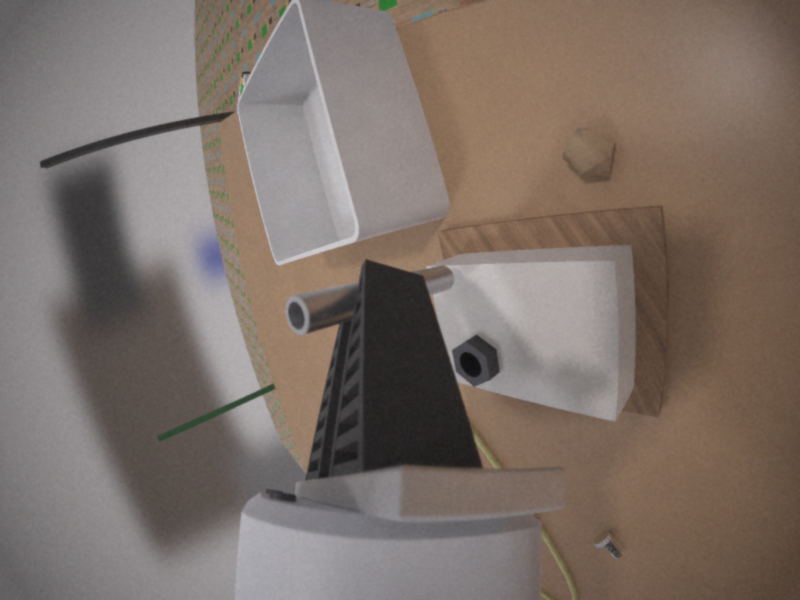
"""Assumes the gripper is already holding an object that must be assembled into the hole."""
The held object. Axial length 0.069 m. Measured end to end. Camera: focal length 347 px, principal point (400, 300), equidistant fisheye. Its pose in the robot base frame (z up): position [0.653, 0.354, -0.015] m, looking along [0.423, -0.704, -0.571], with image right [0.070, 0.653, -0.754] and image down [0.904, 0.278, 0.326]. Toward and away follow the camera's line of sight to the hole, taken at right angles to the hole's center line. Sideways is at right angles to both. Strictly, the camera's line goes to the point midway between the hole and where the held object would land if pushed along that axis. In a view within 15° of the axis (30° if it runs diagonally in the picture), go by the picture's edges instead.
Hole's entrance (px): (470, 364)
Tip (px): (443, 278)
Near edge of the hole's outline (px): (479, 361)
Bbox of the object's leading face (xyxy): [432, 265, 454, 291]
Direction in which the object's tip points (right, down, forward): [0.62, -0.18, 0.77]
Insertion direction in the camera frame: [0.75, -0.33, 0.57]
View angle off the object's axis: 32 degrees
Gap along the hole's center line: 3.3 mm
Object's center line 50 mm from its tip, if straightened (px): (333, 325)
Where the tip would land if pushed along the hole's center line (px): (448, 275)
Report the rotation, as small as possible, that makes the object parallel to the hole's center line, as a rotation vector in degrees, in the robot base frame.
[11, 12, 0]
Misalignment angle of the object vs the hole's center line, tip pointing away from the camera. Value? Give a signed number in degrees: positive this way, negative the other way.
16
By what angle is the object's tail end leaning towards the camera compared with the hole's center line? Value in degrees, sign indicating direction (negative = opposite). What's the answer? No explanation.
16
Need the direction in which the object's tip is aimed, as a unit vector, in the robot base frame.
[0.21, -0.19, -0.96]
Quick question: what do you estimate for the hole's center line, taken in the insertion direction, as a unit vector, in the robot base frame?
[0.00, 0.00, -1.00]
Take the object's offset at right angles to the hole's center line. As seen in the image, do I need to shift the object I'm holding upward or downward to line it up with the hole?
downward
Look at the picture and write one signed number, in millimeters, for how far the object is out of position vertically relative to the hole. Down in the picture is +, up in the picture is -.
-36.3 mm
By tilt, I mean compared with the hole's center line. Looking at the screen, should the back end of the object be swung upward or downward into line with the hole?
downward
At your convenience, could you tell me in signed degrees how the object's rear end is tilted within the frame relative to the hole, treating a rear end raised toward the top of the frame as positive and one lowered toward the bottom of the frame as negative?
+2°
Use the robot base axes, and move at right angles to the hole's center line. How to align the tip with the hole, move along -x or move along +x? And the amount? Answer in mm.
+x, 37.5 mm
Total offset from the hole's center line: 39.4 mm
